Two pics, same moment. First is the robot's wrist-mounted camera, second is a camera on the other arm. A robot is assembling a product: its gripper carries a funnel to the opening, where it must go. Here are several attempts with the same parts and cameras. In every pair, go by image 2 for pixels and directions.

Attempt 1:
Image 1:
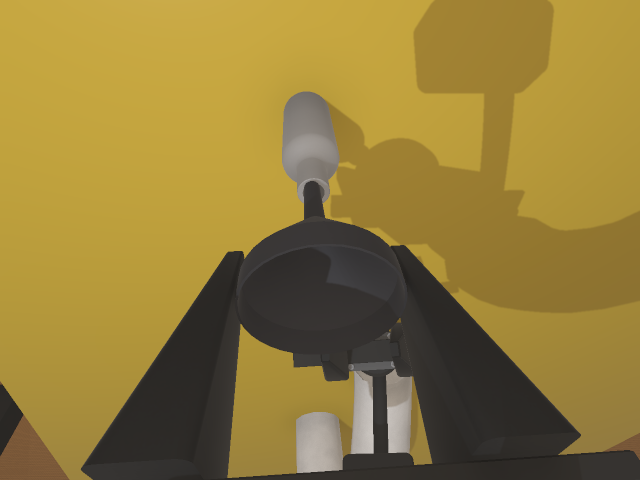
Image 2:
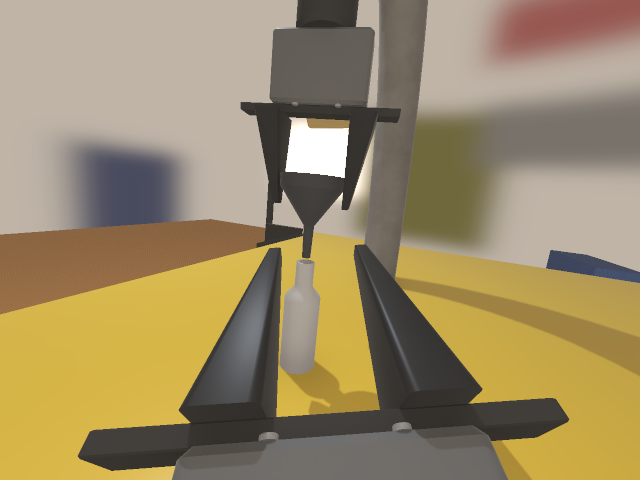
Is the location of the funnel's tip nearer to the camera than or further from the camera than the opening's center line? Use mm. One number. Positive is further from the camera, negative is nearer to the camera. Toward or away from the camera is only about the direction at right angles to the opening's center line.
+4.8
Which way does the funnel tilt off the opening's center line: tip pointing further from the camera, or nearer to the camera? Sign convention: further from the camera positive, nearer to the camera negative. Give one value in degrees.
0

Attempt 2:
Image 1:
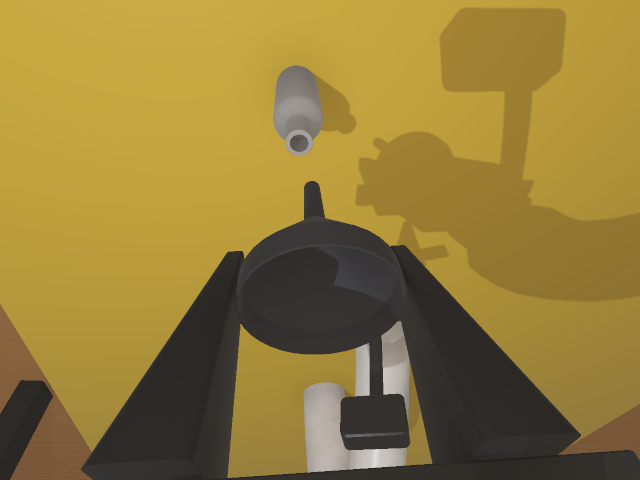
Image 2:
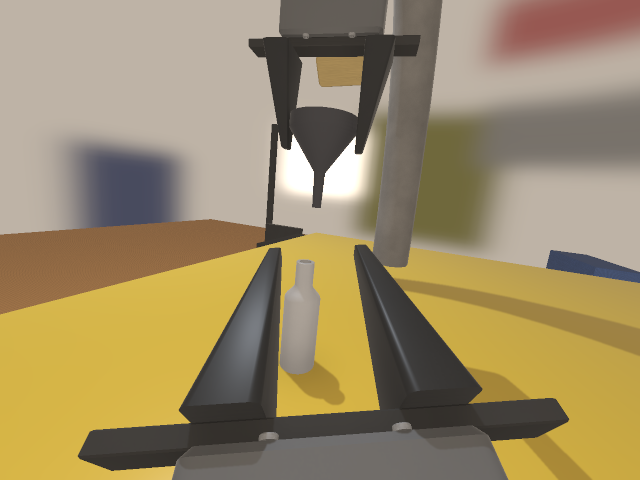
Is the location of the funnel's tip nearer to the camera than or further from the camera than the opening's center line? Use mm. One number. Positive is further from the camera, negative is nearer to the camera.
-1.1
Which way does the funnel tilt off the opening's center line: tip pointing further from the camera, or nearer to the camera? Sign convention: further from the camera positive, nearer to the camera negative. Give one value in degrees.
0

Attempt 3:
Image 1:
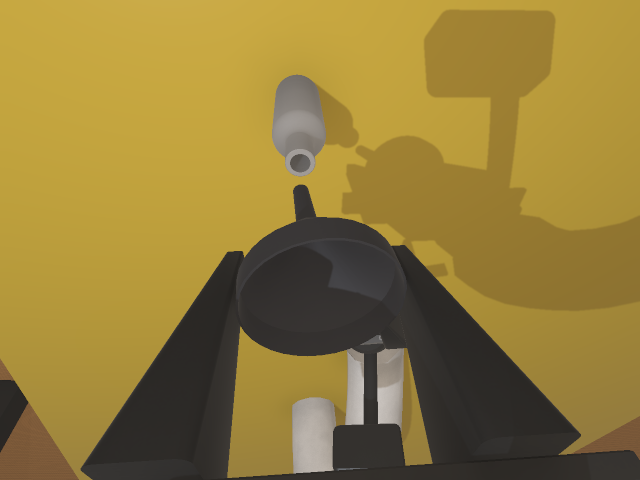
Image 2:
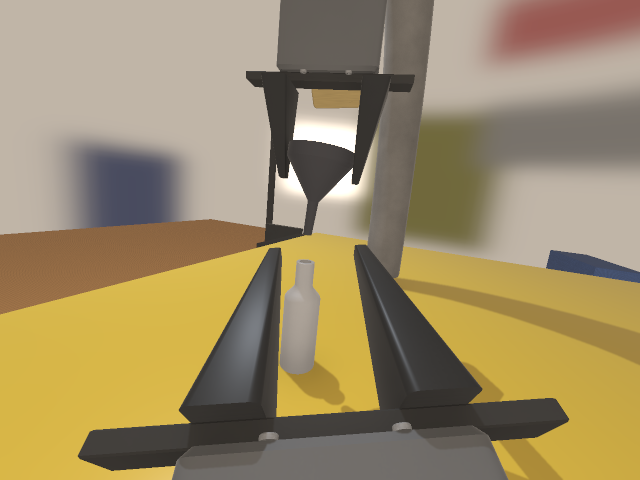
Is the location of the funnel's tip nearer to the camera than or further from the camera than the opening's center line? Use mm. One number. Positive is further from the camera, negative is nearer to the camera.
-1.5
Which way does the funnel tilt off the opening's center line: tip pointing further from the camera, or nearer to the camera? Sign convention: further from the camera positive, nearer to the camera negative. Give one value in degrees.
-1

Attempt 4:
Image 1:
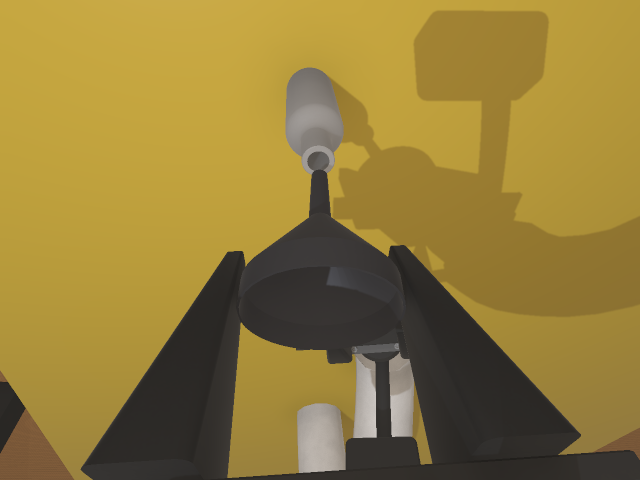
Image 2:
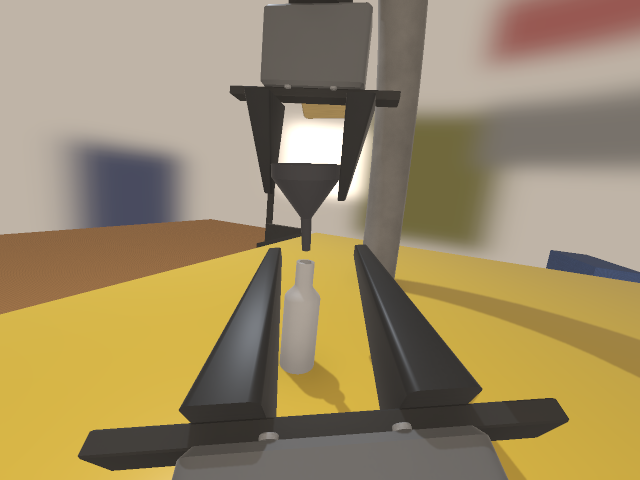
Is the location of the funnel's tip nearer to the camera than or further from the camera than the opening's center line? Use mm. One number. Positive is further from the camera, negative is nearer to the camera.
-1.5
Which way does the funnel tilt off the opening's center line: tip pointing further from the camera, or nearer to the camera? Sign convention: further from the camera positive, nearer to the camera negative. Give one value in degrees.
+8

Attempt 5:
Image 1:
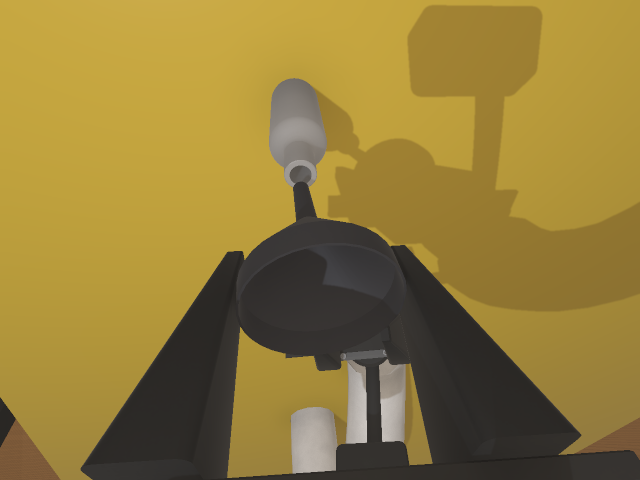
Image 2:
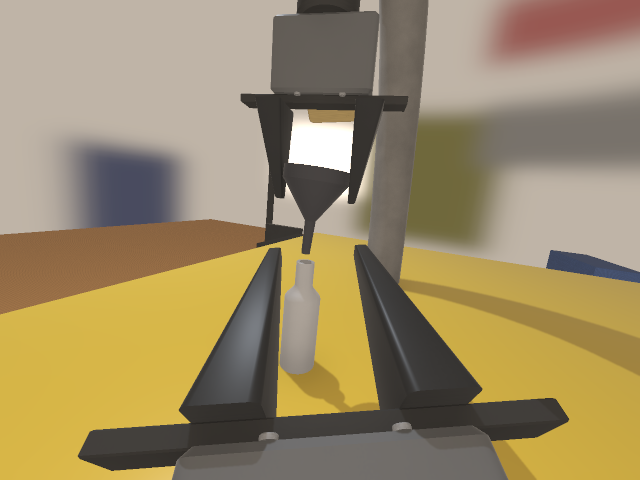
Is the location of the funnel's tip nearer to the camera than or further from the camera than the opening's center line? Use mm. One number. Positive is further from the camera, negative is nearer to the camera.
-2.3
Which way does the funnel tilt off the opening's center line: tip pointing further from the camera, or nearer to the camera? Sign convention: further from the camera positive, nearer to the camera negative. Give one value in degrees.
+1
